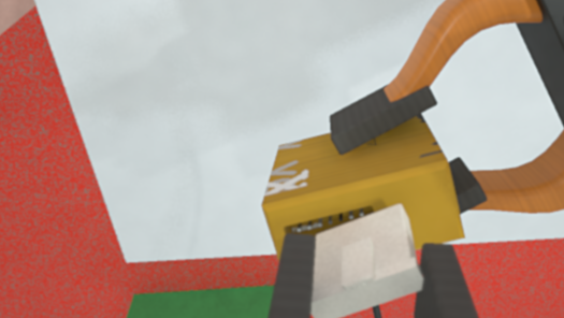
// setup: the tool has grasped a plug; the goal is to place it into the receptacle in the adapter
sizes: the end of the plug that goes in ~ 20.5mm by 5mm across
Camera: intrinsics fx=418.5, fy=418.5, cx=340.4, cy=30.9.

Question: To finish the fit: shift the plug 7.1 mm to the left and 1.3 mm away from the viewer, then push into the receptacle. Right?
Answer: Not yet. Tilt the plug's back end 8 deg toward the viewer, pivoting on its leading end. Twist it 10 deg clockwise, as seen from its back end. Then make that move, and guide it straight in.
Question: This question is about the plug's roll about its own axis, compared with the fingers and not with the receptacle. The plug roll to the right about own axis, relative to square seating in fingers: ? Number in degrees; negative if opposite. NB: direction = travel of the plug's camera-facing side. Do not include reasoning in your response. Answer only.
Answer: -29
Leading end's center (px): (362, 226)
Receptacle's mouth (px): (330, 226)
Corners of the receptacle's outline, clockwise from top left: (282, 226), (372, 205), (377, 226), (289, 247)
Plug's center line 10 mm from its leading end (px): (364, 264)
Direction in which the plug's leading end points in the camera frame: [0.00, -0.30, 0.95]
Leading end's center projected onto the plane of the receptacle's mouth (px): (361, 219)
